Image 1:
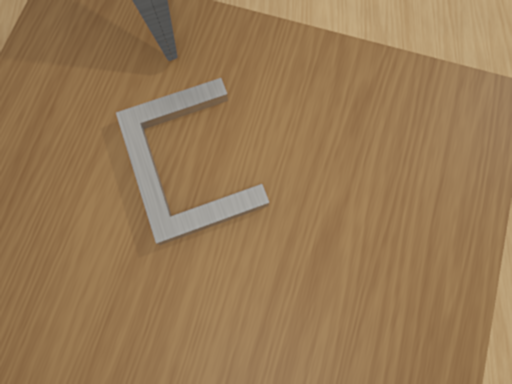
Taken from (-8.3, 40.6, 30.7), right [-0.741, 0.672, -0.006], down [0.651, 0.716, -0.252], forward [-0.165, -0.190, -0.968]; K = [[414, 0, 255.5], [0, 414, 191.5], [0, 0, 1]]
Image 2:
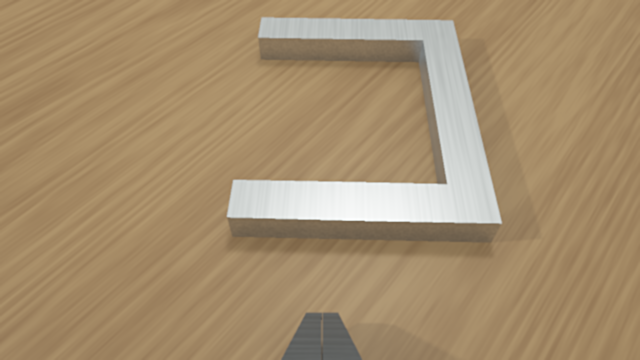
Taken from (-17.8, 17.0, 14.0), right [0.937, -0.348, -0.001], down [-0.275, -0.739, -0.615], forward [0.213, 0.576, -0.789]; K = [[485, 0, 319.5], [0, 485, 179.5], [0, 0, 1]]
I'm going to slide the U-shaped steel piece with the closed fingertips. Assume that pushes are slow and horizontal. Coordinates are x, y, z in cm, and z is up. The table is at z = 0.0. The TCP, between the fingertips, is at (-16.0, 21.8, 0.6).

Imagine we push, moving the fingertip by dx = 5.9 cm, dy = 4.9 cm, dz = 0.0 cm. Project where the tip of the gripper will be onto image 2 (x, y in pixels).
(426, 151)

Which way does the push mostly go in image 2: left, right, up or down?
up

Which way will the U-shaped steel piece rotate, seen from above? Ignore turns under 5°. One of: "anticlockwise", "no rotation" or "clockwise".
anticlockwise
